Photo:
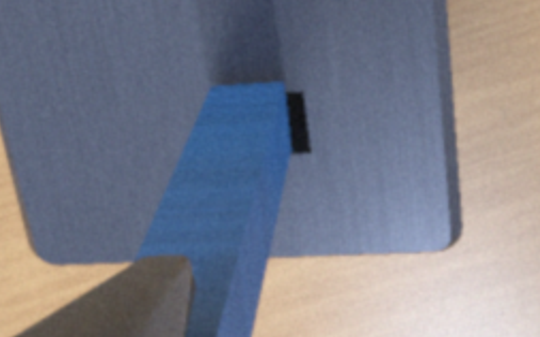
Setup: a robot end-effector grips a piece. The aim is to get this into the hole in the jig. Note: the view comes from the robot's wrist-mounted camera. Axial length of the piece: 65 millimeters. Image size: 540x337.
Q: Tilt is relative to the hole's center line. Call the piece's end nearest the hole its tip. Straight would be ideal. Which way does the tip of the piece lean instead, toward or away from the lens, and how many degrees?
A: Away from the lens, 11°
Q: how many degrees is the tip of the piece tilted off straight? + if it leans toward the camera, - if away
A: -11°
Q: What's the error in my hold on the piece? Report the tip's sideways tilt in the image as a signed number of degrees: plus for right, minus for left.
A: 2°
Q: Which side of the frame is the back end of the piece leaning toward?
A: Left
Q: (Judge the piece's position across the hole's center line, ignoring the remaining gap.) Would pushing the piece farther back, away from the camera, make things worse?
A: No
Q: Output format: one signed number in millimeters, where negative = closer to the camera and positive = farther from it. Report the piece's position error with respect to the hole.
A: -1.8
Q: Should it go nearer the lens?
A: No
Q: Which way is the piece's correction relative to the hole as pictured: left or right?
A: Right
